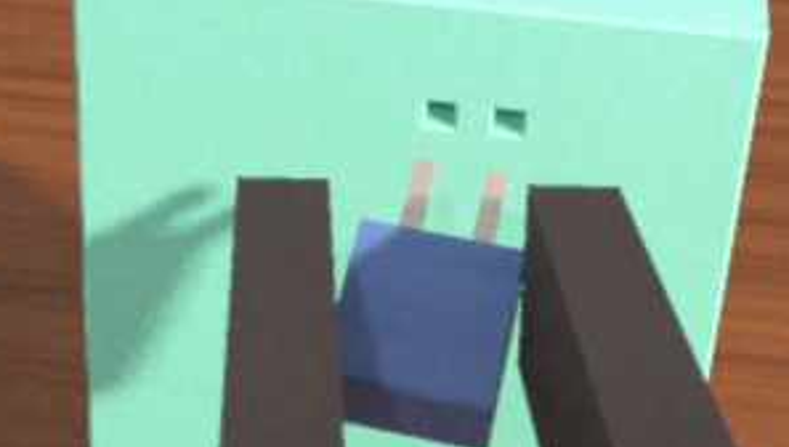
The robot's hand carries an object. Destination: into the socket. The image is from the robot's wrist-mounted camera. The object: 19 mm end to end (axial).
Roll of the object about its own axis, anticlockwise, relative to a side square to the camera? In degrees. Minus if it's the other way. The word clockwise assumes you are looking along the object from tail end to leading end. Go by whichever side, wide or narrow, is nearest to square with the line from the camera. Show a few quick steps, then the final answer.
Across its leading end, its midline runs from (415, 162) to (508, 180)
Square to the camera, that would run from (416, 159) to (508, 183)
So it's rolled about 6° anticlockwise
Answer: 6
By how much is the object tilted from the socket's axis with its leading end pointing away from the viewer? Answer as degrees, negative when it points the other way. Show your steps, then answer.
Leading end at (462, 171)
10 mm back along its center line: (433, 291)
If it were straight, that would be at (449, 266)
The difference has a component of 31.8 px away from the viewer
At about 11.39 px/mm, that's 31.8 / 11.39 = 2.8 mm
Its tail end leans asin(2.8 / 10) = 16° that way, so its leading end points toward the viewer
Answer: -16
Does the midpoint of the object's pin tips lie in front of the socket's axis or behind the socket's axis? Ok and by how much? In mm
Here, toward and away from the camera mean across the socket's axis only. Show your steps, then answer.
Leading end at (462, 171), socket at (473, 119)
Gap along the axis ≈ 9.9 mm
Pushed straight in, it lands at (473, 87)
Its miss has a component of 31.5 px toward the viewer
Scale that way ≈ 10.81 px/mm
Offset = 31.5 / 10.81 = 2.9 mm
Answer: 2.9 mm in front
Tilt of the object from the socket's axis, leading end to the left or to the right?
Right
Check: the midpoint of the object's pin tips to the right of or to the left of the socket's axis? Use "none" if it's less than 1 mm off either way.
none
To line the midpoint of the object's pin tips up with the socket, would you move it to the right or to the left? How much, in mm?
0.3 mm right
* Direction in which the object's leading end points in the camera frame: [0.24, -0.73, 0.64]
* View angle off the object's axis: 55°
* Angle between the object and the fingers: 38°
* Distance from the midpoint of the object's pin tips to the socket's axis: 2.9 mm
